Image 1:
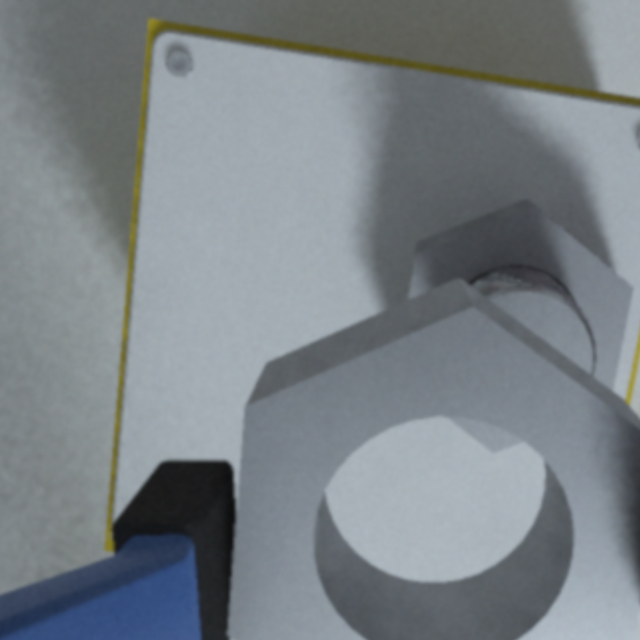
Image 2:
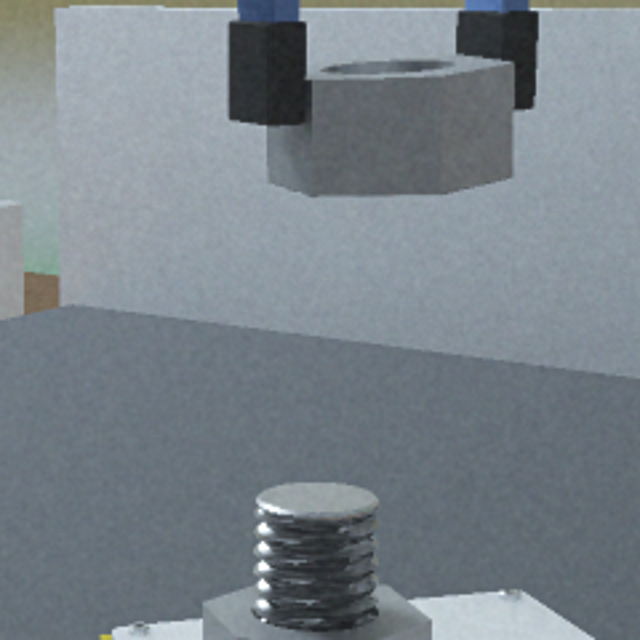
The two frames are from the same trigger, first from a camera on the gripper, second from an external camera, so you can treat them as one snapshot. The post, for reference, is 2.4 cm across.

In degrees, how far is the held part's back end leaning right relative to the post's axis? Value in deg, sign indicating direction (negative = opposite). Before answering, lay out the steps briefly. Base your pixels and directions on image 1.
Leading end at (435, 479)
20 mm back along its center line: (444, 541)
If it were straight, that would be at (435, 544)
The difference has a component of 8.6 px right
At about 10.76 px/mm, that's 8.6 / 10.76 = 0.8 mm
Its back end leans asin(0.8 / 20) = 2° that way, so its leading end points left
=> 2
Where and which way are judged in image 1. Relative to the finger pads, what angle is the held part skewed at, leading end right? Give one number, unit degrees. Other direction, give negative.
-2
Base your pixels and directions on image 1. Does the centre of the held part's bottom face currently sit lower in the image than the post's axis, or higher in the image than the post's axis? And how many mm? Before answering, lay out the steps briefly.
Leading end at (435, 479), post at (523, 360)
Gap along the axis ≈ 58.2 mm
Pushed straight on, it lands at (434, 366)
Its miss has a component of 6.2 px down in the image
Scale that way ≈ 6.24 px/mm
Offset = 6.2 / 6.24 = 1.0 mm
=> 1.0 mm lower
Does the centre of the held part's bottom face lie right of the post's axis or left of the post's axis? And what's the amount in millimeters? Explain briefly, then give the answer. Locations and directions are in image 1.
Leading end at (435, 479), post at (523, 360)
Gap along the axis ≈ 58.2 mm
Pushed straight on, it lands at (434, 366)
Its miss has a component of 89.1 px left
Scale that way ≈ 6.36 px/mm
Offset = 89.1 / 6.36 = 14.0 mm
=> 14.0 mm left
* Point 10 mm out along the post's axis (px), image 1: (528, 374)
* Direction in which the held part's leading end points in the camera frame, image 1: [-0.05, -0.26, 0.97]
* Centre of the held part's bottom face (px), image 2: (388, 180)
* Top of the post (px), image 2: (317, 497)
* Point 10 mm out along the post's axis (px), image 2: (318, 445)
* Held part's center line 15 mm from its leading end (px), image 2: (388, 97)
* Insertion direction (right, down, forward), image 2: [0.03, 0.96, 0.29]
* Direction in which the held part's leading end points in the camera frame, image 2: [0.06, 0.95, 0.31]
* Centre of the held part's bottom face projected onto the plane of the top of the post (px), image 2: (379, 487)
